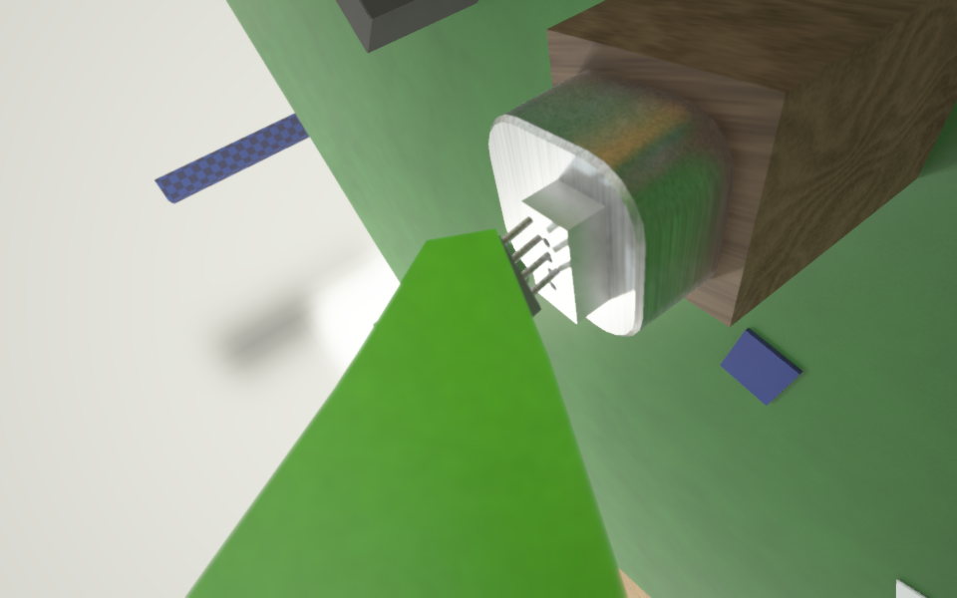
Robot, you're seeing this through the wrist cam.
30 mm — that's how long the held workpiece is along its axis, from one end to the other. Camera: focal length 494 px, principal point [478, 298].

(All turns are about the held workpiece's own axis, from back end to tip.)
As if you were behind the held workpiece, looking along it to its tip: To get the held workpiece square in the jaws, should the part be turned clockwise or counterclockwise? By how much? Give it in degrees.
Clockwise, 22°

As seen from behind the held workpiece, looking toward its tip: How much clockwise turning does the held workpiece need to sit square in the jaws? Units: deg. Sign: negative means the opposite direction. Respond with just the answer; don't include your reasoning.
22

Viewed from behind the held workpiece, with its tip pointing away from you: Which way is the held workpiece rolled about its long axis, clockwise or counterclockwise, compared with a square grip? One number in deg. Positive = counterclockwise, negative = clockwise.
22
